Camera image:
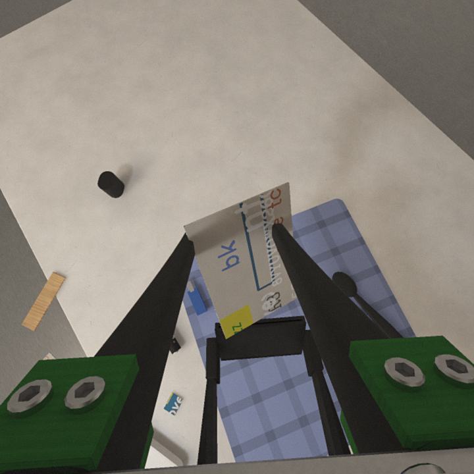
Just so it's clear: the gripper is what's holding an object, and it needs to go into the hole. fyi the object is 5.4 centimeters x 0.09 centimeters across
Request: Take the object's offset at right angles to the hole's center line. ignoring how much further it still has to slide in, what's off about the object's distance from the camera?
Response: it's too far
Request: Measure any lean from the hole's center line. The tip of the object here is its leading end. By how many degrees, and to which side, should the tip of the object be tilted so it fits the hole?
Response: 6.4° to the left
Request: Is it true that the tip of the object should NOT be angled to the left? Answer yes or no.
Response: no
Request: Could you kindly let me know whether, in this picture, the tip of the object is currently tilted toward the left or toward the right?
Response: The tip is tilted toward the right.
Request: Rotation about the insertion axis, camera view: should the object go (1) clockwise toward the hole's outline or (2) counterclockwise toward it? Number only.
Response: 1
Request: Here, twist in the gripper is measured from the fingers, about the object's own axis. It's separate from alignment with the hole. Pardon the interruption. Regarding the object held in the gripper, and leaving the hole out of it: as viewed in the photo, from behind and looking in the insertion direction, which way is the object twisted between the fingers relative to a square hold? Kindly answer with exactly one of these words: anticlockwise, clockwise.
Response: anticlockwise
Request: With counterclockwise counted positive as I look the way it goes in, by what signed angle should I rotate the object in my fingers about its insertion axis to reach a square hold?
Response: -24.7°
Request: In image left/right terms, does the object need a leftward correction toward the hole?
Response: Yes
